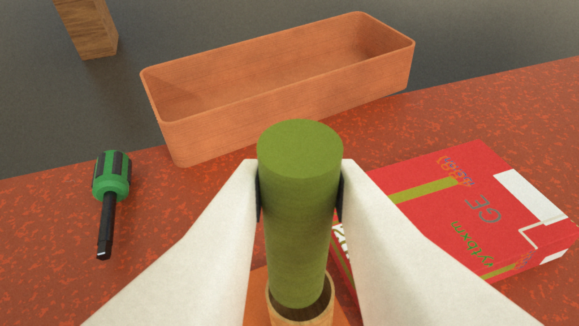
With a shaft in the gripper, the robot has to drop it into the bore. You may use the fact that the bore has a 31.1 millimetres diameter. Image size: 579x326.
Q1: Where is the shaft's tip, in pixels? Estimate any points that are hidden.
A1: [296, 281]

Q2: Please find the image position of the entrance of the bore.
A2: [299, 289]

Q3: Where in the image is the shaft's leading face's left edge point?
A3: [268, 282]

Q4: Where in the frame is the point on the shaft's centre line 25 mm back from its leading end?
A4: [296, 255]

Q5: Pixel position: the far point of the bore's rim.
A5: [297, 261]

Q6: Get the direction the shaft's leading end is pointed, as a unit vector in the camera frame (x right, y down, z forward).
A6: [0.00, 0.70, 0.72]

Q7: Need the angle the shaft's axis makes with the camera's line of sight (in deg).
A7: 26

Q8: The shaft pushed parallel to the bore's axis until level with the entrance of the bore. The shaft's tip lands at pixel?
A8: [296, 283]

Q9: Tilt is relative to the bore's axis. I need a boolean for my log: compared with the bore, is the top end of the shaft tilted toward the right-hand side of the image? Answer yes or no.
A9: yes

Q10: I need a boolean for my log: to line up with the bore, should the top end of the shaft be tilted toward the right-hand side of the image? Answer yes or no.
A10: no

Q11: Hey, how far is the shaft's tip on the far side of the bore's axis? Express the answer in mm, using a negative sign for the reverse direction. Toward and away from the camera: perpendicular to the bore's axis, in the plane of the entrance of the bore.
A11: 3.4

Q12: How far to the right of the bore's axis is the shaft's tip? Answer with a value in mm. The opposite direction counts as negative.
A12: -1.5

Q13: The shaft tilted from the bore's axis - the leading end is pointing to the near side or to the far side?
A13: Far side
